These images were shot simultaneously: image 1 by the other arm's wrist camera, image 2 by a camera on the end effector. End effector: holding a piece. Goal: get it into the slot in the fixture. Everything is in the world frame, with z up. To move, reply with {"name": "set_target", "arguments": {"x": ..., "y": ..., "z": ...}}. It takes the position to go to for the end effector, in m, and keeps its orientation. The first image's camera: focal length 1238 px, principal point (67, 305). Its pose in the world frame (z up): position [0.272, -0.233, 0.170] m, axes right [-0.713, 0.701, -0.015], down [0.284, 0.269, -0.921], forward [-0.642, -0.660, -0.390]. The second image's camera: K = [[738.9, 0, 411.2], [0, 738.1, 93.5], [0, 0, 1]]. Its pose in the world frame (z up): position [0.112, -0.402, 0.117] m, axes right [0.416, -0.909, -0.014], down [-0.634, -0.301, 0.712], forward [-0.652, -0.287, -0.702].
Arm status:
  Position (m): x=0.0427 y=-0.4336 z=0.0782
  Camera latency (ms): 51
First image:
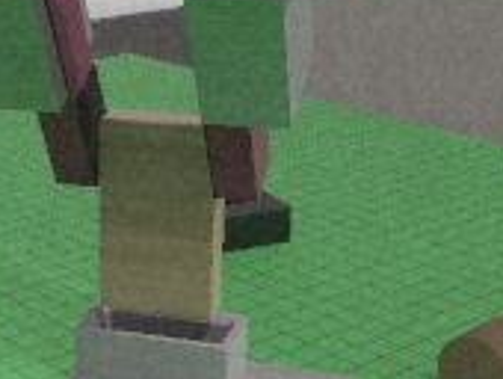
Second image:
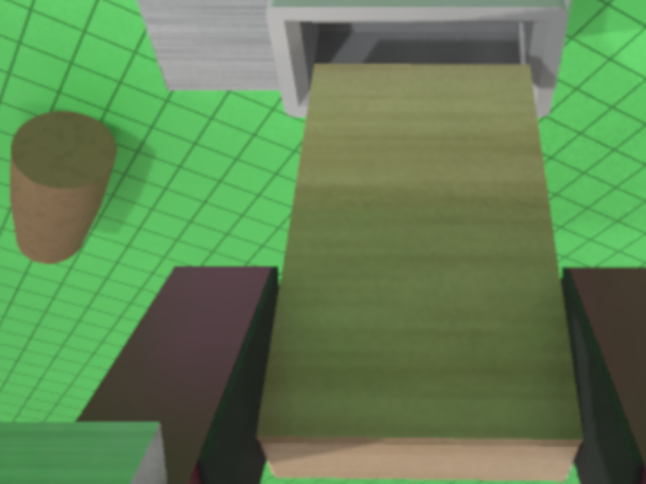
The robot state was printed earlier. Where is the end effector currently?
x=0.0427 y=-0.4336 z=0.0782
